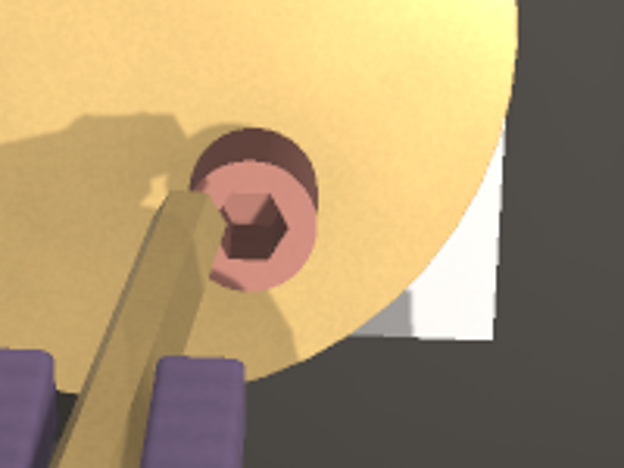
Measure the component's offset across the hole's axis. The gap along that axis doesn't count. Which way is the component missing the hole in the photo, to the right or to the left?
It's missing it to the left.
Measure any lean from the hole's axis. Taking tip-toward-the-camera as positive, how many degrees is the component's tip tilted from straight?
9.4 degrees
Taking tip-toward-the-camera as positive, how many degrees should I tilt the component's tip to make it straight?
-9.4 degrees
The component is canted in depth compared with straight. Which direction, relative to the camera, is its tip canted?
Toward the camera
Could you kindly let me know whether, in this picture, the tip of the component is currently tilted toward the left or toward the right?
The tip is tilted toward the right.
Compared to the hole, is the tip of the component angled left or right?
Right.
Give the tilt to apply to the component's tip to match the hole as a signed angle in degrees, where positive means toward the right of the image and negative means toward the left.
-5.6°
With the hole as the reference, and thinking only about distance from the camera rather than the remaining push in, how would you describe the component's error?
Closer to the camera than the target
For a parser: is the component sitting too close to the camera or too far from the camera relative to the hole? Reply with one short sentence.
It is too close to the camera.
